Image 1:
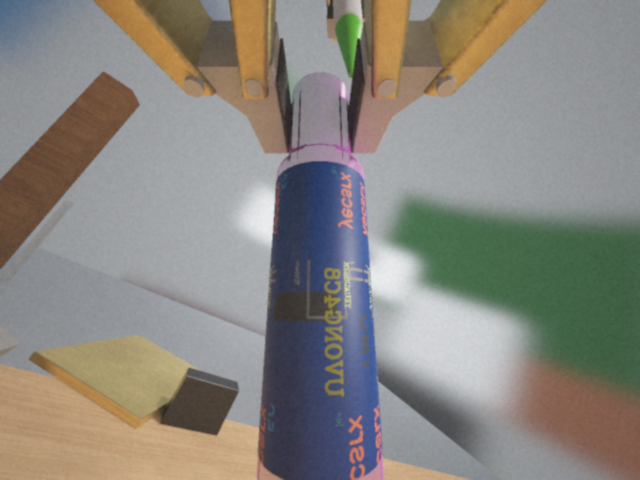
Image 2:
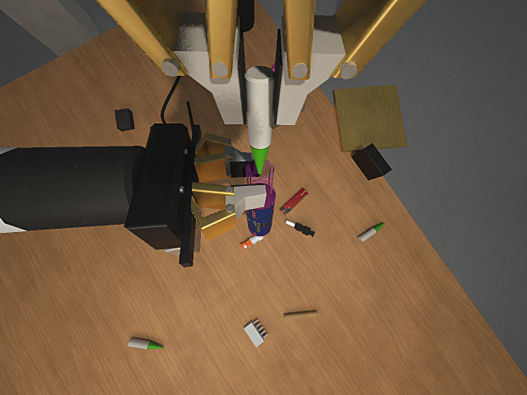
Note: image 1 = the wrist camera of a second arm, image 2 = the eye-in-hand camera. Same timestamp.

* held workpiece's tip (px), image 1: (351, 75)
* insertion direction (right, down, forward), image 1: [0.00, 0.95, -0.31]
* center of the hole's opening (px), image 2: (259, 168)
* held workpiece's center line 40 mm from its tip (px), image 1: (347, 10)
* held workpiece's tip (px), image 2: (259, 172)
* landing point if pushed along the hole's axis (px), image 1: (352, 95)
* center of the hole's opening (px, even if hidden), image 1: (320, 99)
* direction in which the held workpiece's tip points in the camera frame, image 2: [-0.02, 0.52, 0.86]
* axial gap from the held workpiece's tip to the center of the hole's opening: 10.8 mm
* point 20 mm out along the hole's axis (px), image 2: (260, 149)
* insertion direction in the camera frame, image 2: [-0.02, 0.51, 0.86]
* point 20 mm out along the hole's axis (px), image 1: (320, 62)
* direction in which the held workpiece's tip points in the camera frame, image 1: [0.01, 0.95, -0.31]
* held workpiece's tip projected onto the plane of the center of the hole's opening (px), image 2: (259, 182)
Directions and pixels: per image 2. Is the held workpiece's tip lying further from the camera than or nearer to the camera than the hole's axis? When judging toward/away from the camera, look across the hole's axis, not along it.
nearer
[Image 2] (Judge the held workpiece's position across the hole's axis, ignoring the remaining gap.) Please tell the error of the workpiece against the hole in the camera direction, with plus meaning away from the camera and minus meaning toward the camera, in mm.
-12.5 mm
